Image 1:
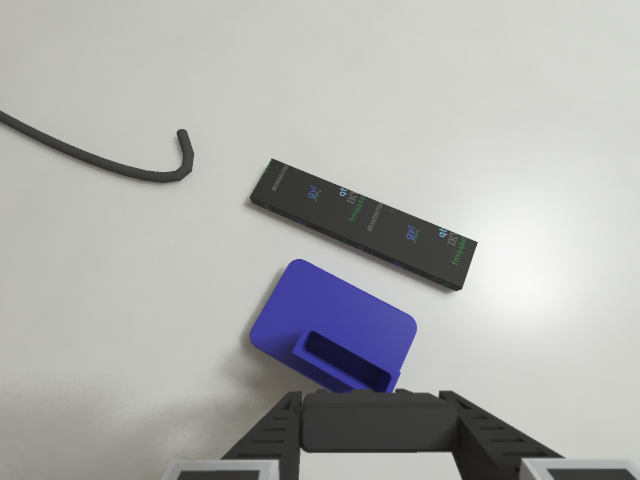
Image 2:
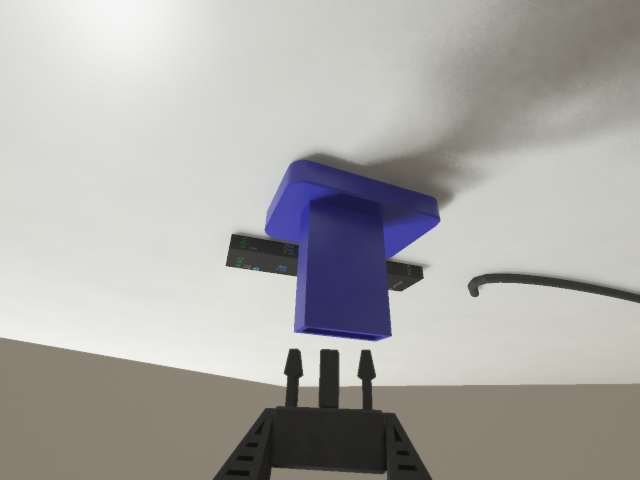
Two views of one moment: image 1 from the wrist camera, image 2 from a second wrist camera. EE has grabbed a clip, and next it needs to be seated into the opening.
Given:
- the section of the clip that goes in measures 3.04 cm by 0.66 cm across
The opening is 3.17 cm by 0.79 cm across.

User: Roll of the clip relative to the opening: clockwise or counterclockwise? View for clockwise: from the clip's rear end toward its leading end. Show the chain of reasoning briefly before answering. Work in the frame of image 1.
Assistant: Across its leading end, its midline runs from (317, 400) to (405, 399)
Matched to the opening, that would run from (322, 377) to (401, 423)
So it's rolled about 29° counterclockwise
So: counterclockwise
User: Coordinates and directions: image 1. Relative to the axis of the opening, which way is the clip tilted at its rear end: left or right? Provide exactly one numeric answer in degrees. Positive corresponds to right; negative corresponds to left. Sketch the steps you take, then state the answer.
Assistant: Leading end at (361, 400)
30 mm back along its center line: (377, 424)
If it were straight, that would be at (375, 423)
The difference has a component of 1.8 px right
At about 4.52 px/mm, that's 1.8 / 4.52 = 0.4 mm
Its rear end leans asin(0.4 / 30) = 1° that way, so its leading end points left
So: +1
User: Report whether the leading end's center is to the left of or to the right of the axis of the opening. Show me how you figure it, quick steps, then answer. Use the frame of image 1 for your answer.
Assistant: Leading end at (361, 400), opening at (345, 362)
Gap along the axis ≈ 7.8 mm
Pushed straight in, it lands at (358, 396)
Its miss has a component of 12.1 px right
Scale that way ≈ 2.97 px/mm
Offset = 12.1 / 2.97 = 4.1 mm
So: right
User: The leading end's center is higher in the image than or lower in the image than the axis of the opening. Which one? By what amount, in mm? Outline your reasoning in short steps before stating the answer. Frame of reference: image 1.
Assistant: Leading end at (361, 400), opening at (345, 362)
Gap along the axis ≈ 7.8 mm
Pushed straight in, it lands at (358, 396)
Its miss has a component of 33.7 px toward the bottom of the picture
Scale that way ≈ 3.2 px/mm
Offset = 33.7 / 3.2 = 10.5 mm
So: 10.5 mm lower
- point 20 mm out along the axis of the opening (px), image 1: (350, 366)
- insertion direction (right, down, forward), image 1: [0.02, 0.30, 0.95]
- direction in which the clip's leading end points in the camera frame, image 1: [0.00, 0.29, 0.96]
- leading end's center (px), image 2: (330, 350)
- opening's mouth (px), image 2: (343, 334)
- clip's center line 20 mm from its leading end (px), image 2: (328, 416)
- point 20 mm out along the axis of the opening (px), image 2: (343, 391)
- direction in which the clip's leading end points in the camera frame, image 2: [0.04, -0.88, 0.48]
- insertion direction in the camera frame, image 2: [0.02, -0.88, 0.47]
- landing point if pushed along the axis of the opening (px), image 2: (330, 327)
